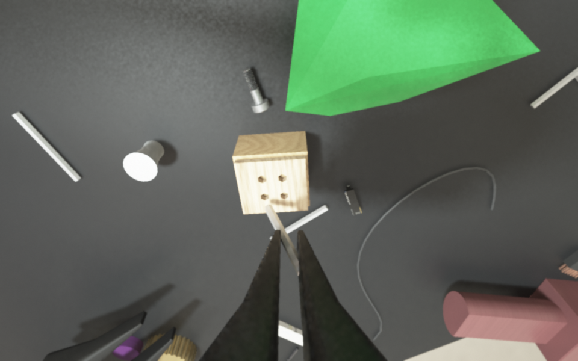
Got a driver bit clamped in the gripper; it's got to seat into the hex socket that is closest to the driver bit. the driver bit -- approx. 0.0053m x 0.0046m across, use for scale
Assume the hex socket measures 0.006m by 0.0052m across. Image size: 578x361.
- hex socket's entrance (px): [264, 197]
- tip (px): [268, 207]
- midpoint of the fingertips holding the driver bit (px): [288, 240]
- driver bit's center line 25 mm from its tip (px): [280, 231]
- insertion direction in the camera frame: [0.00, -0.55, 0.84]
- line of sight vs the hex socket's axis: 36 degrees
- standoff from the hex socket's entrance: 7.8 mm
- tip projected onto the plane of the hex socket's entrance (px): [268, 199]
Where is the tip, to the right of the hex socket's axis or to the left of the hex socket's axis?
right
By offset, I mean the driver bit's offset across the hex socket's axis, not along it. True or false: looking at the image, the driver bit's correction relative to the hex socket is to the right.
False
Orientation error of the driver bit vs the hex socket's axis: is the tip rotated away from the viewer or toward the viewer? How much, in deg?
away, 4 degrees
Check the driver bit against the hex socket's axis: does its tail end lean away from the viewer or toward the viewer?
toward
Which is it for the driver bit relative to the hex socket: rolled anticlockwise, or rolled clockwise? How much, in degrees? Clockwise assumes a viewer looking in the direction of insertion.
Hard to tell from this view: somewhere between 17 degrees clockwise and 19 degrees anticlockwise. A closer look or another angle would help.
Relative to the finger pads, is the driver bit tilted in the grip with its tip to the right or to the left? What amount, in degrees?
left, 20 degrees
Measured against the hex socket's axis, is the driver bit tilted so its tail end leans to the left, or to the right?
right
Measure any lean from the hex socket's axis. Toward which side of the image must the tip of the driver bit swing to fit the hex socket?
Right
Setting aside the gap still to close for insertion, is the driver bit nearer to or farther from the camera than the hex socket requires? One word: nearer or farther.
farther
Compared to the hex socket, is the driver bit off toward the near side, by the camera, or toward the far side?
Toward the far side, 2.0 mm.
